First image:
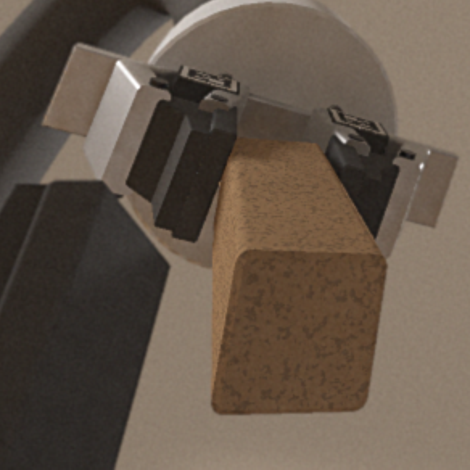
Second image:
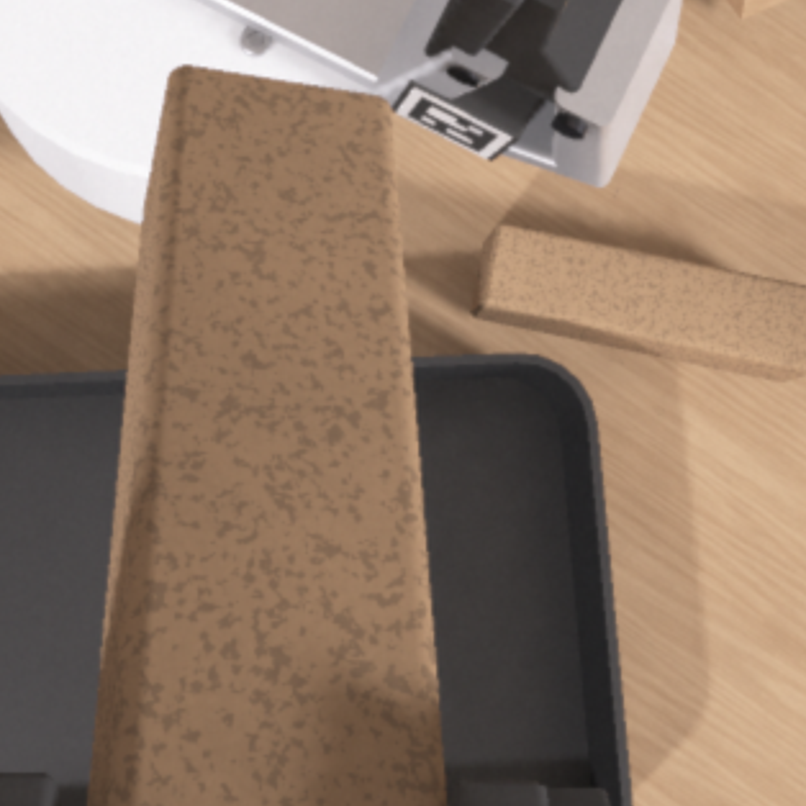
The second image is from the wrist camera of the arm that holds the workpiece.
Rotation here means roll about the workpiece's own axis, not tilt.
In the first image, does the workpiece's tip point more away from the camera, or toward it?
Toward

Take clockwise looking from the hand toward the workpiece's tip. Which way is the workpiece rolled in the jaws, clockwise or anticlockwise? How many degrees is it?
Clockwise, 11°
